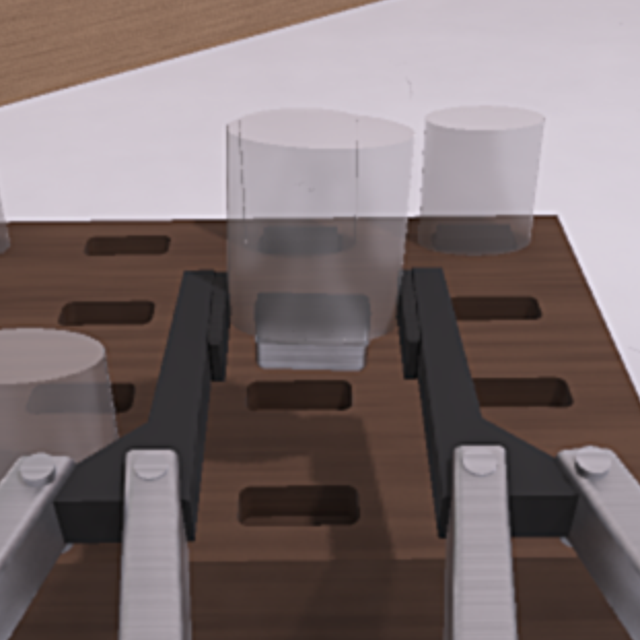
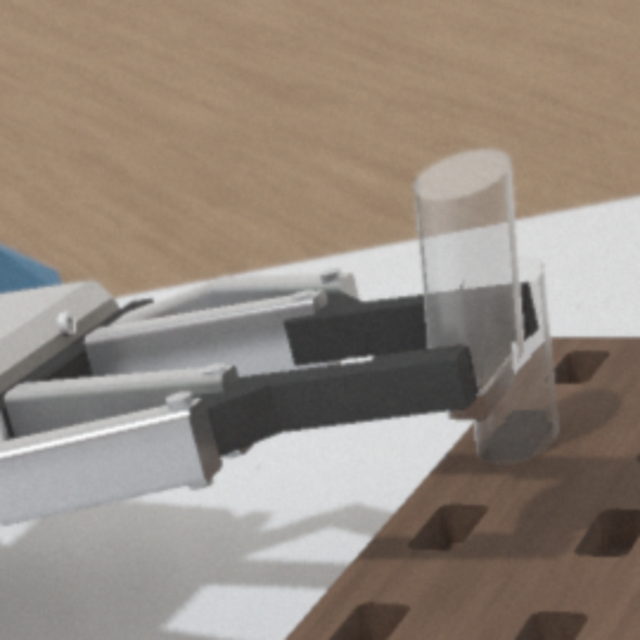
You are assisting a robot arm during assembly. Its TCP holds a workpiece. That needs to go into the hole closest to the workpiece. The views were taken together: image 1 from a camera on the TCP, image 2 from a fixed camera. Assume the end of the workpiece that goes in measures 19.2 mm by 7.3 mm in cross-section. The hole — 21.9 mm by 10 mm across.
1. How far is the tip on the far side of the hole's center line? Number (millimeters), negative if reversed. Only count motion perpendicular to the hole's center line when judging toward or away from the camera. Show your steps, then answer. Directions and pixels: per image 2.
Image 2: tip at (481, 400), hole at (448, 526)
Image 1: tip at (311, 357), hole at (298, 505)
Let g be the gap along the axis, d the offset away from image 2's camera, and s the offset to the right in image 2
s ≈ 8.2 mm
In image 2 it looks 21.7 mm out along the axis: 0.93 g + 0.37 d = 21.7
In image 1 it looks 2.8 mm across the axis (right is positive): -0.95 d - 0.32 s = 2.8
Solving: g = 25.6 mm, d = -5.7 mm
=> -5.7

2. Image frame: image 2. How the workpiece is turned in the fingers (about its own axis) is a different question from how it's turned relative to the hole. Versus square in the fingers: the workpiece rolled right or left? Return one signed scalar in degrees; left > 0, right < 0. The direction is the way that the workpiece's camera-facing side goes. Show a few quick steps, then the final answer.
Across its tip, its midline runs from (462, 399) to (500, 401)
Square in the fingers, that would run from (462, 399) to (500, 401)
So it's rolled about 0°
=> 0

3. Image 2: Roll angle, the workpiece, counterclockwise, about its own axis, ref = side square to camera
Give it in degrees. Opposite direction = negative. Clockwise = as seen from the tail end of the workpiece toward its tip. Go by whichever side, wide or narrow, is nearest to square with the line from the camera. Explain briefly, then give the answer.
Across its tip, its midline runs from (462, 399) to (500, 401)
Square to the camera, that would run from (461, 402) to (500, 399)
So it's rolled about 19° clockwise
=> -19

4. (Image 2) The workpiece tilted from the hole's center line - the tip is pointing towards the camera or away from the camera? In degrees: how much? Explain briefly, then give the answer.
If it were straight, the workpiece would be seen about 71° from end-on
It's seen about 68° from end-on
Its tail end leans 71 - 68 = 3° towards the camera, so its tip points away from the camera
=> 3° away
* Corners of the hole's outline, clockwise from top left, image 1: (239, 486), (358, 484), (360, 525), (236, 527)
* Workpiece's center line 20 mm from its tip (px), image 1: (315, 257)
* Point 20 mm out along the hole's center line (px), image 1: (296, 419)
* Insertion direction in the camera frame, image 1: [0.01, 0.84, 0.54]
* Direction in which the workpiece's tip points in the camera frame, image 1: [-0.04, 0.86, 0.50]
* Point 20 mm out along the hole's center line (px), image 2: (437, 424)
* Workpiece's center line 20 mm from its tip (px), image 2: (472, 295)
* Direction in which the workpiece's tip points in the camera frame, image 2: [0.11, 0.93, 0.36]
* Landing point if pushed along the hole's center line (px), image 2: (495, 534)
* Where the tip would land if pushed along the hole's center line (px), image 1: (312, 467)

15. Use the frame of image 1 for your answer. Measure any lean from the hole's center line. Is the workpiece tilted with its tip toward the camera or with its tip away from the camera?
It's tilted 2° with its tip toward the camera.
